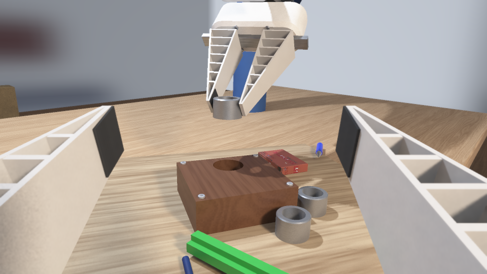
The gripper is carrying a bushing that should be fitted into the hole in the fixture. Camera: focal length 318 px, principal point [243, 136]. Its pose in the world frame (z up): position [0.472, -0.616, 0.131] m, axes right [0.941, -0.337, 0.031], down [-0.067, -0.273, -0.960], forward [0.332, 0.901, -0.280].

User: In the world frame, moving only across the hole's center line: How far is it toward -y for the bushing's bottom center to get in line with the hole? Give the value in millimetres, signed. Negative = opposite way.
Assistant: 1.9
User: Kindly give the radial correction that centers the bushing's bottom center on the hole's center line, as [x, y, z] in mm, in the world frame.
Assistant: [1.0, -1.9, 0.0]
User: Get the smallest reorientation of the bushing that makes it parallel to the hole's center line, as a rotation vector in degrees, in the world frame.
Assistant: [2, 0, 0]
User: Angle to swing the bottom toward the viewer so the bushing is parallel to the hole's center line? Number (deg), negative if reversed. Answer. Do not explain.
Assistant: -1.6
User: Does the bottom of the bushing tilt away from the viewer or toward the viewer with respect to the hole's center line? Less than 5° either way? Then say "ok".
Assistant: ok
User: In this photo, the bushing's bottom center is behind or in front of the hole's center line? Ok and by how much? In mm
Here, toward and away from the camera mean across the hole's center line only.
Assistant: Unclear from this view: somewhere between 2.0 mm in front and 9.0 mm behind. I'd look again from closer, or from another side.
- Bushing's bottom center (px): [227, 116]
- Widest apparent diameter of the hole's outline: 30 px
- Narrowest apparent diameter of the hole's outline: 11 px
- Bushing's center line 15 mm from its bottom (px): [227, 100]
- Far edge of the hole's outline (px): [228, 159]
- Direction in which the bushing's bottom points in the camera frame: [-0.03, 0.97, 0.25]
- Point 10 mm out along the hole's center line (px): [228, 155]
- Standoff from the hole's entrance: 46.9 mm
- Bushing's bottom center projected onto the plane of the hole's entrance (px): [226, 164]
